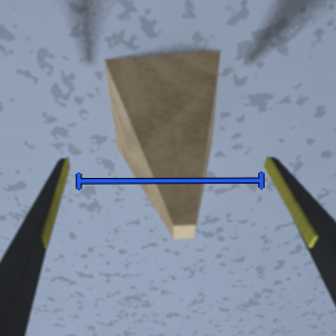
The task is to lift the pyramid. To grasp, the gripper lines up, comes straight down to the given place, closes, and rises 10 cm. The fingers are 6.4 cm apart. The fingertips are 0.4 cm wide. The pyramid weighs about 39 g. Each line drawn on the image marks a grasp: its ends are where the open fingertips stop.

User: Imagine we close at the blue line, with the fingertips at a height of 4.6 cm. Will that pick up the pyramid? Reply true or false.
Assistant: true
